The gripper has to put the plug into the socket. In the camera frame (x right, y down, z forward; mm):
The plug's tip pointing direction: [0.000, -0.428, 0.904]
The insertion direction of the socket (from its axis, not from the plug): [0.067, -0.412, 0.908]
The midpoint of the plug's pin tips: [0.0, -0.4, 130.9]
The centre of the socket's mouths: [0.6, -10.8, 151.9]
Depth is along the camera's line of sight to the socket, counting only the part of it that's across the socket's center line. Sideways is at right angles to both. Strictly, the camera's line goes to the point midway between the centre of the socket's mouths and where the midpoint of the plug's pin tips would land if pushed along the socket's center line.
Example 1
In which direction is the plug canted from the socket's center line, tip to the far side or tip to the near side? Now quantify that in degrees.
0°

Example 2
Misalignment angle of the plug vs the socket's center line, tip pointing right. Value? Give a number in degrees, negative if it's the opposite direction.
-4

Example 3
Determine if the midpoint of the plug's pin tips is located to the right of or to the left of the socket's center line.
right

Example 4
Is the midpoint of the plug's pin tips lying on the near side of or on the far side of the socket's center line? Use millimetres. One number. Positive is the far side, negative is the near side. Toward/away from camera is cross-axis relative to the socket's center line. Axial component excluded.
0.6
